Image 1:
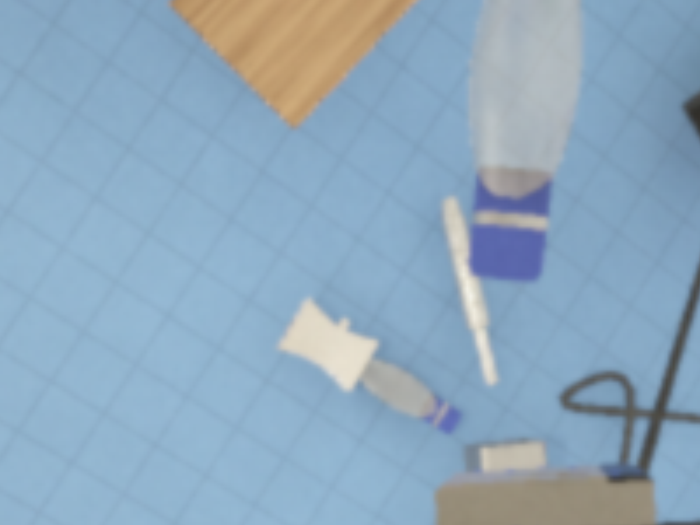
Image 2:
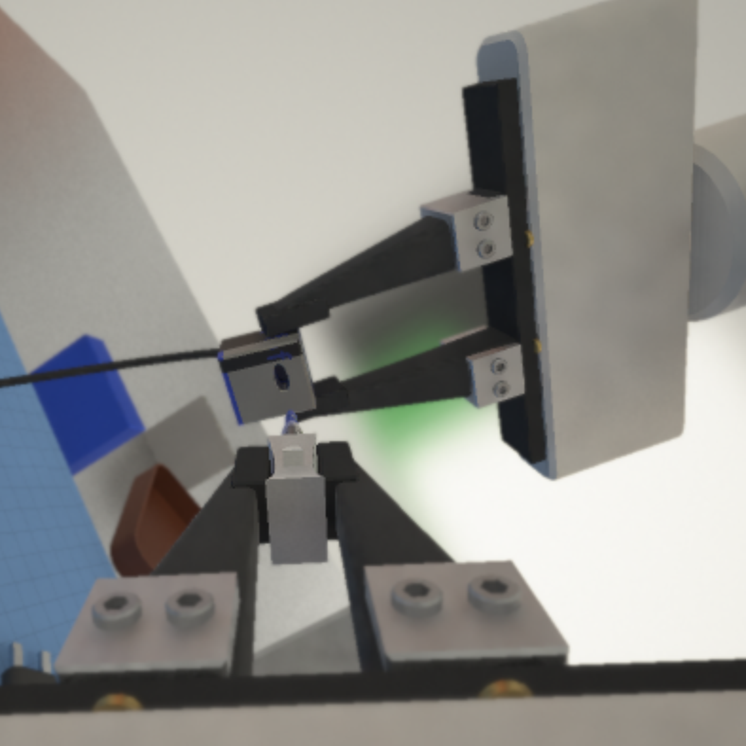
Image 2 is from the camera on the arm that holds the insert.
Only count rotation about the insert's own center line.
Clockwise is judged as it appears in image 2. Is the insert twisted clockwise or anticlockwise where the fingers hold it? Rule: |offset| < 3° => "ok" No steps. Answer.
ok

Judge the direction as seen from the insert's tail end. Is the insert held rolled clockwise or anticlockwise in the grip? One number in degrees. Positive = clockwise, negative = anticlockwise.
0
